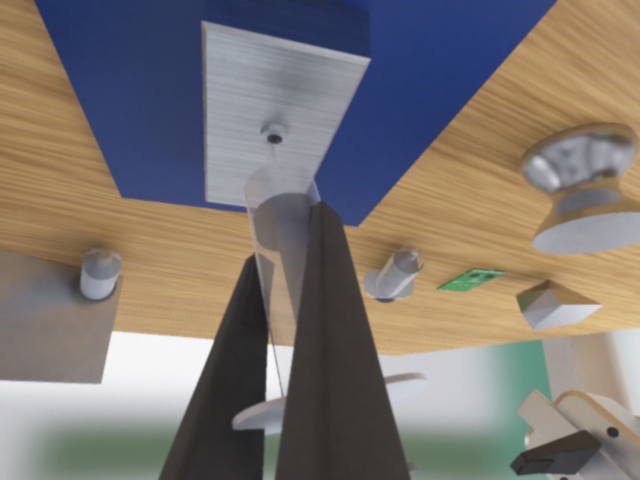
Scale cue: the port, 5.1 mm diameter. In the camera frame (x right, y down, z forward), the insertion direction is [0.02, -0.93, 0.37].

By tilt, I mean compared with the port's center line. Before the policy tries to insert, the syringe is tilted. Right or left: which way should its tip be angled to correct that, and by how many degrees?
Right, 13 degrees

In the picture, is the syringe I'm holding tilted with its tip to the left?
Yes

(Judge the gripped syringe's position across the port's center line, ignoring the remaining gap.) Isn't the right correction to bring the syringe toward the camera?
Yes

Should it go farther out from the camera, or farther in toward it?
Farther in toward the camera, 3.2 mm.

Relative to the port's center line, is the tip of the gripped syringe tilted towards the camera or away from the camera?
away

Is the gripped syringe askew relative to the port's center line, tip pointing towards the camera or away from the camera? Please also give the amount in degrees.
away, 16°

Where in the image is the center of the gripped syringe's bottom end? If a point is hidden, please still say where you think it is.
[269, 147]

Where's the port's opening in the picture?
[274, 139]

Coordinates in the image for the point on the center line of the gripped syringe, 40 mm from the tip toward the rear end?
[294, 246]

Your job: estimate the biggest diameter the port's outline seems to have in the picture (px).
16 px

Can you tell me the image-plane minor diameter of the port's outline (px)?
9 px

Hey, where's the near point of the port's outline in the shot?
[275, 134]

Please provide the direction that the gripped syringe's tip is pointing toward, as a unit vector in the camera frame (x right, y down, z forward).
[-0.24, -0.80, 0.56]

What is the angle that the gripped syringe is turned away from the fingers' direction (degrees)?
20°

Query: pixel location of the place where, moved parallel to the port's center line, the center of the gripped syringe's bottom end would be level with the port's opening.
[269, 144]

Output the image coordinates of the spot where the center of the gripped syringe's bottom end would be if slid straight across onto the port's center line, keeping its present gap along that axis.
[274, 142]

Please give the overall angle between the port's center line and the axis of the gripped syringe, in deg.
20°
